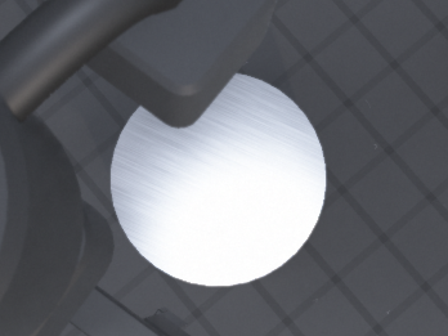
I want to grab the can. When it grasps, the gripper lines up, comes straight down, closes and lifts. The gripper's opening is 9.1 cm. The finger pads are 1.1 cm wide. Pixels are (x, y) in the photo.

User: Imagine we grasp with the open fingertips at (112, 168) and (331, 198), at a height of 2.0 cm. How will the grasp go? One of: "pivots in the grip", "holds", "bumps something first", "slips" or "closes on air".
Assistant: holds
